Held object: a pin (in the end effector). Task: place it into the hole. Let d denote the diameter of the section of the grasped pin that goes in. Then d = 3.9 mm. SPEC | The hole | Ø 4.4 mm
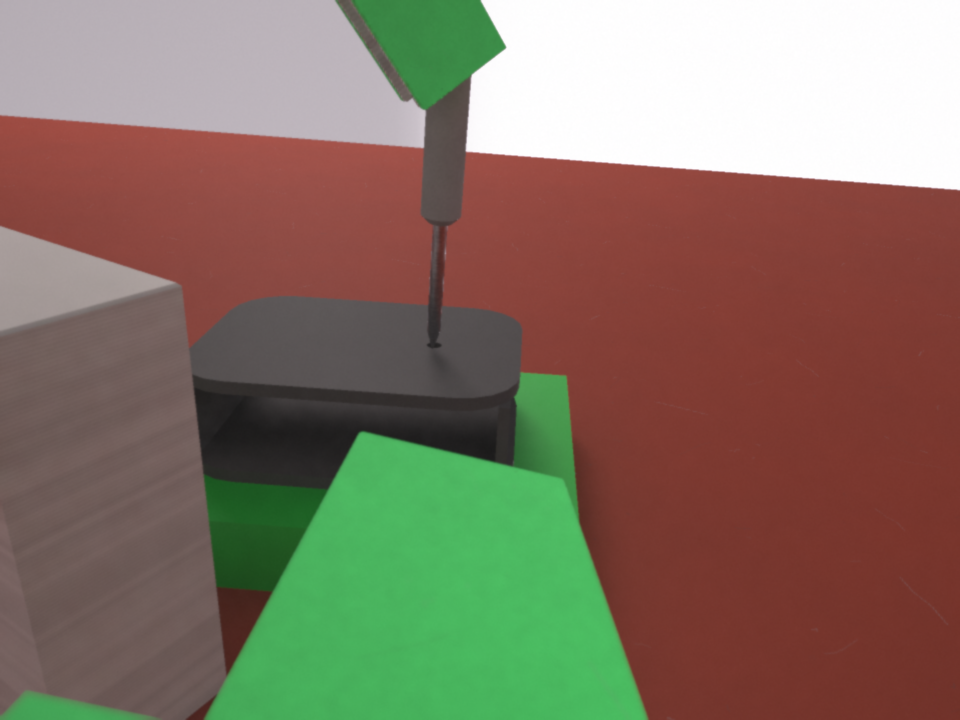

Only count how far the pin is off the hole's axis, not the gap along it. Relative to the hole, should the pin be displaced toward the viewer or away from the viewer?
Away from the viewer
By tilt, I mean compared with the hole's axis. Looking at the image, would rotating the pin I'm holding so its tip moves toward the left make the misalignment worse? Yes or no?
Yes
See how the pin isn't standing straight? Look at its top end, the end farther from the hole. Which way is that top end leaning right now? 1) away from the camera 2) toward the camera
2
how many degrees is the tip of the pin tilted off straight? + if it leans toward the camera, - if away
-5°
